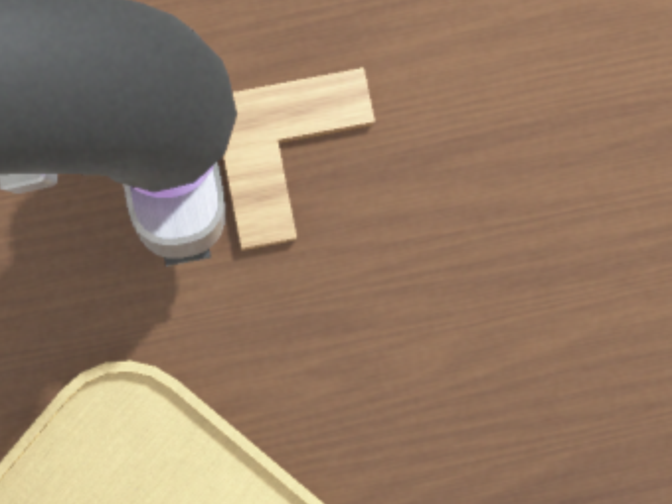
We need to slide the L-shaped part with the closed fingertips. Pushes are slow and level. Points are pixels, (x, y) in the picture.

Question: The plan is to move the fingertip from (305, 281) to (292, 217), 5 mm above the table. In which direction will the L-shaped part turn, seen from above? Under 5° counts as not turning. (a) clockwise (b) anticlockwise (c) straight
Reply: c
